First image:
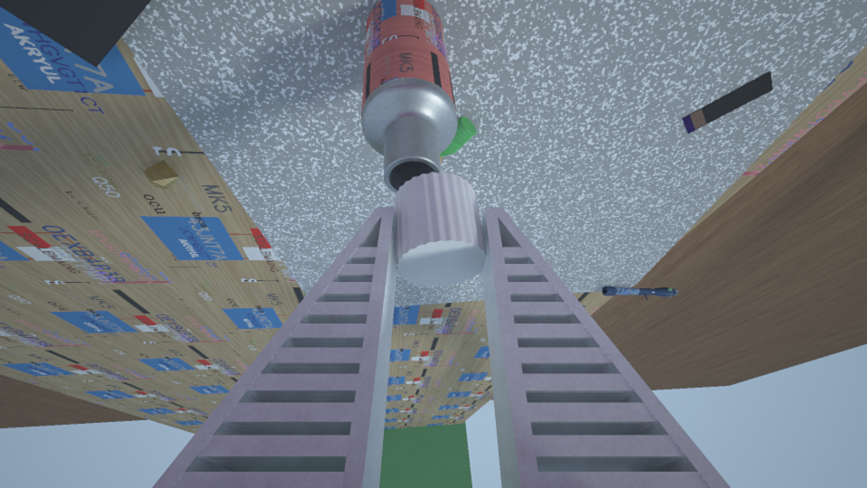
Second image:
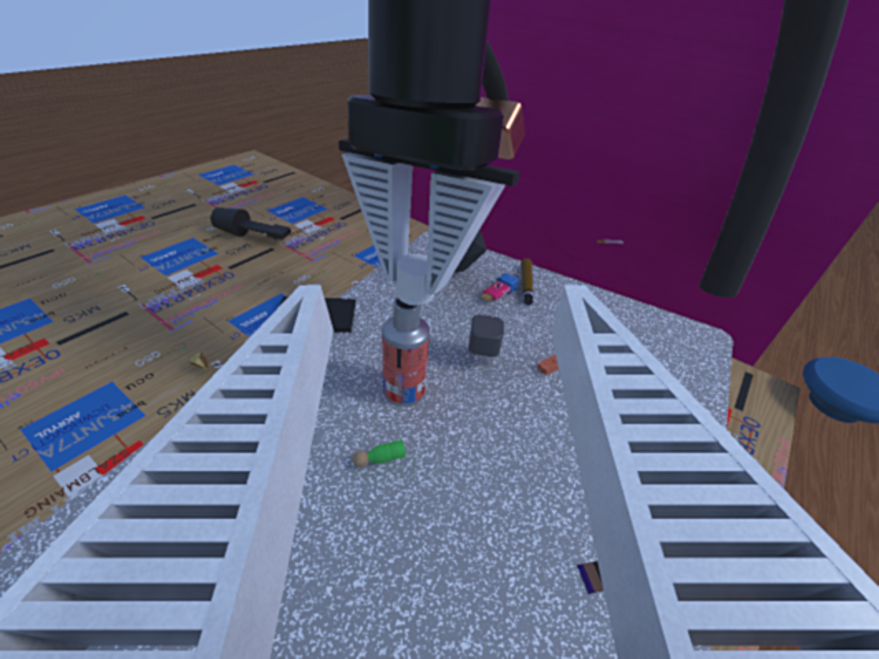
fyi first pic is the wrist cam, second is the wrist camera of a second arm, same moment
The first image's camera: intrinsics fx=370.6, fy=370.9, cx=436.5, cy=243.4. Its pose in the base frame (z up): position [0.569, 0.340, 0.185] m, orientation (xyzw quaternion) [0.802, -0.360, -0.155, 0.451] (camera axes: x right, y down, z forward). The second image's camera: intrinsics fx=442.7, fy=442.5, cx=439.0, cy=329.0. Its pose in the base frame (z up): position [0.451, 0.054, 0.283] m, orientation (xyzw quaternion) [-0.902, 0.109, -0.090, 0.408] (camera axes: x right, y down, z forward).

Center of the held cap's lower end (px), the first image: (434, 200)
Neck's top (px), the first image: (412, 178)
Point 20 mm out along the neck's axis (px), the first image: (415, 230)
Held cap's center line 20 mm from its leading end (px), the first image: (441, 258)
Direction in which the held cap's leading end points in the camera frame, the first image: [-0.09, -0.83, 0.54]
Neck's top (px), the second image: (406, 302)
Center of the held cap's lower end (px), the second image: (415, 293)
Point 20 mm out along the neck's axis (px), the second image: (407, 276)
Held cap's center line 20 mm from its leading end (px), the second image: (416, 267)
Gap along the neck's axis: 10 mm
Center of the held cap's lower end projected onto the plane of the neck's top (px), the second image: (414, 305)
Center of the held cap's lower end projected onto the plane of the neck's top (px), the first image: (432, 177)
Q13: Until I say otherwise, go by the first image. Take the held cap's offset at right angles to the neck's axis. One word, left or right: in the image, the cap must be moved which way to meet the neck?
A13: left
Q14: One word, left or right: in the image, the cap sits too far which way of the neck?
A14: right
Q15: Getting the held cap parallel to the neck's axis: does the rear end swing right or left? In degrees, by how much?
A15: Left, 1°
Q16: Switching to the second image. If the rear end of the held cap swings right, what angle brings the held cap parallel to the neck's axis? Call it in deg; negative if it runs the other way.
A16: -1
